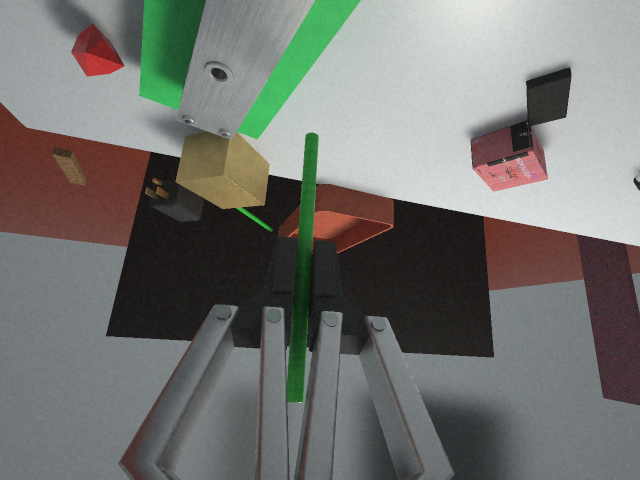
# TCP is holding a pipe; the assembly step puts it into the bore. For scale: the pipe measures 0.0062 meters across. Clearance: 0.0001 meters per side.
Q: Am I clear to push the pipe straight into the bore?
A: Not yet. Tilt the pipe's back end 3° to the far side, pivoting on its leading end. Shift the pipe 44 mm left and 4 mm to the near side. Then push it straight in.
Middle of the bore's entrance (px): (218, 75)
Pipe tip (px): (312, 136)
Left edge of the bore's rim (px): (210, 73)
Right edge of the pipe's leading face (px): (318, 138)
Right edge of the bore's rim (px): (226, 76)
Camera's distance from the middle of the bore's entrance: 15.8 cm
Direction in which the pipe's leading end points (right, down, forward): [0.05, -0.95, 0.31]
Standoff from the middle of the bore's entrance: 17 mm
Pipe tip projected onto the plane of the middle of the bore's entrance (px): (314, 104)
